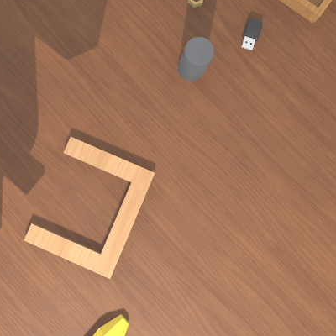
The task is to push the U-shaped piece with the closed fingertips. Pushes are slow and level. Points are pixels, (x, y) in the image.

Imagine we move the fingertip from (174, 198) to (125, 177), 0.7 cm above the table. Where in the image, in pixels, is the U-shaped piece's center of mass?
(100, 210)

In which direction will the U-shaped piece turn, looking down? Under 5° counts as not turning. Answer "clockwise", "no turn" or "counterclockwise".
counterclockwise
